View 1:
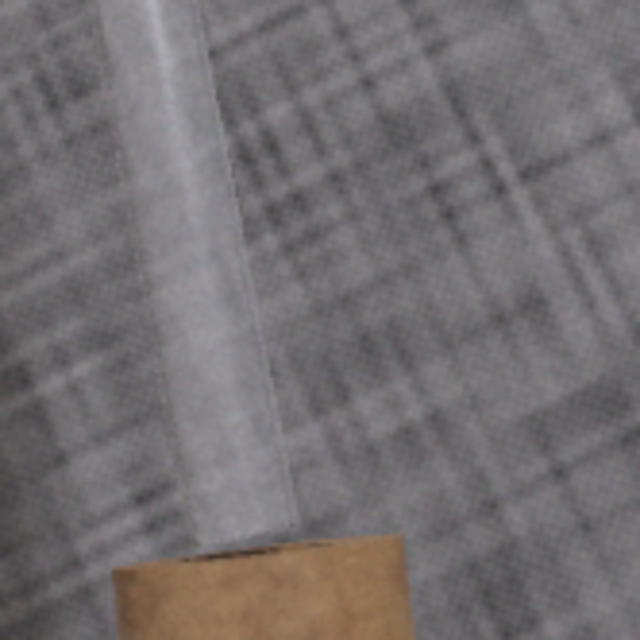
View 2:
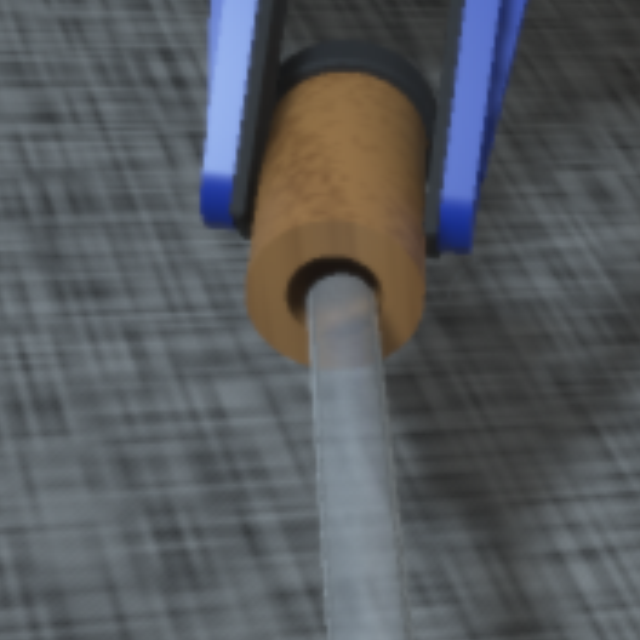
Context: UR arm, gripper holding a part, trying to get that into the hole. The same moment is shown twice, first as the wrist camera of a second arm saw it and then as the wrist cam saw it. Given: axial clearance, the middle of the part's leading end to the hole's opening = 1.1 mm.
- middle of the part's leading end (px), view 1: (245, 535)
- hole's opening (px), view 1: (258, 551)
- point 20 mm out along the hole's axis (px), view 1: (224, 231)
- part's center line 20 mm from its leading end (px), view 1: (184, 219)
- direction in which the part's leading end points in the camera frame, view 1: [0.20, 0.97, -0.15]
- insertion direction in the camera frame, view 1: [0.11, 0.98, -0.16]
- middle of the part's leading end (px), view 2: (341, 303)
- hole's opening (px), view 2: (334, 296)
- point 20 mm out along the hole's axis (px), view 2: (325, 416)
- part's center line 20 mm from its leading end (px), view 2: (351, 424)
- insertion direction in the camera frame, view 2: [0.02, -0.60, 0.80]
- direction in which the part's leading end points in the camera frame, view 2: [-0.07, -0.60, 0.80]
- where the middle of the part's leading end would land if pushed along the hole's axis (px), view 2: (341, 297)
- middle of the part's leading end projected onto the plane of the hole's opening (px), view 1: (246, 553)
